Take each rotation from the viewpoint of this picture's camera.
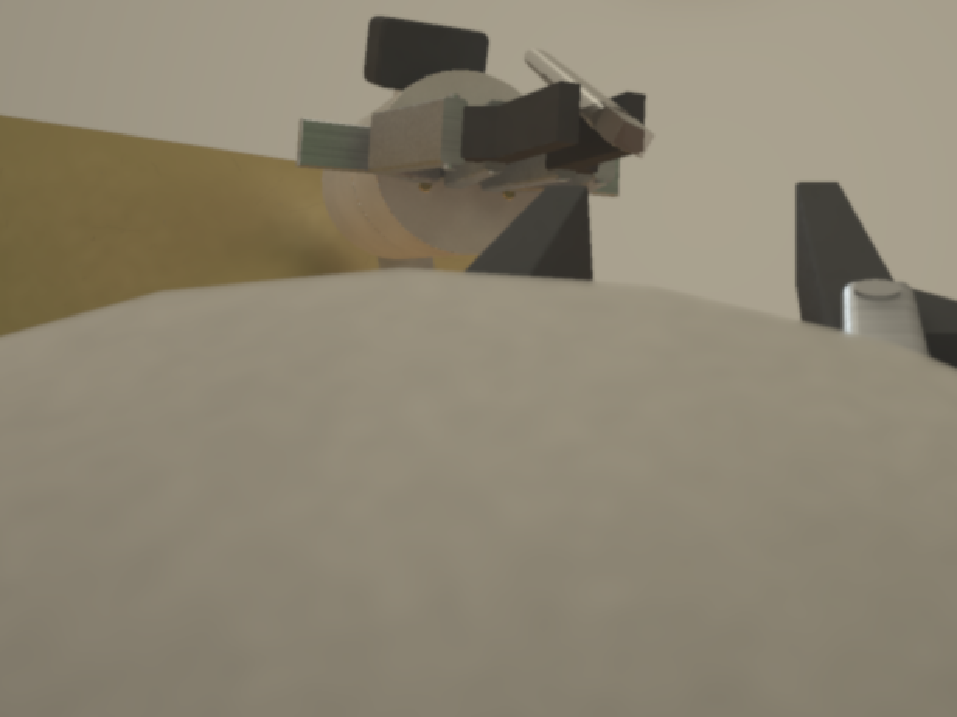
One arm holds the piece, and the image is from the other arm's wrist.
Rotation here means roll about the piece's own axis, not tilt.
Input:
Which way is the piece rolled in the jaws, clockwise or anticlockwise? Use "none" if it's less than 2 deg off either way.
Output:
Clockwise

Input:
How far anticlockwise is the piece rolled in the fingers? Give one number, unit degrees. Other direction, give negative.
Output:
-16.5
